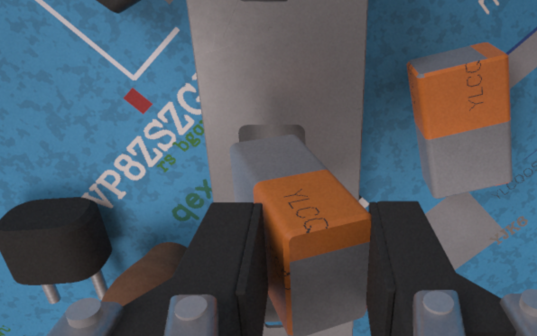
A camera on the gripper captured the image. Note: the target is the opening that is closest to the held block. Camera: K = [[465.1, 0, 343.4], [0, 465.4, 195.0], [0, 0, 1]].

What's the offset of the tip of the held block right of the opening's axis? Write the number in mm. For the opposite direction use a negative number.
-1.6

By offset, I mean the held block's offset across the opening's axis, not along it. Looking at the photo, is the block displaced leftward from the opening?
Yes

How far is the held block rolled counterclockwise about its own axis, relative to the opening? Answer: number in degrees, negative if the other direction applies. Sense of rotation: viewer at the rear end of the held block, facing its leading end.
0

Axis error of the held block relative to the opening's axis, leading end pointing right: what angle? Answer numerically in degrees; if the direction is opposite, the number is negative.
-20

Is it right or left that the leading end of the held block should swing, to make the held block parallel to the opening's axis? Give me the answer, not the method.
Right

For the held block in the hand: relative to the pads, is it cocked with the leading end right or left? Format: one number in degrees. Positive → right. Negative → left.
-22

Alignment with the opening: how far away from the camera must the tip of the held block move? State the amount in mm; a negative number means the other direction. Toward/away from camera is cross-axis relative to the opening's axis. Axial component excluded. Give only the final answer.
4.6

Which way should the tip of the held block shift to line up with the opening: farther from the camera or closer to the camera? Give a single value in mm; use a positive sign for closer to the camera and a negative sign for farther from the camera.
-4.6
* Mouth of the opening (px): (274, 168)
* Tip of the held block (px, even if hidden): (266, 184)
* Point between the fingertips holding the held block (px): (316, 246)
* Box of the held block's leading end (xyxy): [231, 135, 297, 230]
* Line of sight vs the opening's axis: 27 degrees
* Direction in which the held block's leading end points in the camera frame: [-0.42, -0.46, 0.78]
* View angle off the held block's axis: 32 degrees
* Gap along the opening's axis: 19.7 mm
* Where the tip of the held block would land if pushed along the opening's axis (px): (270, 155)
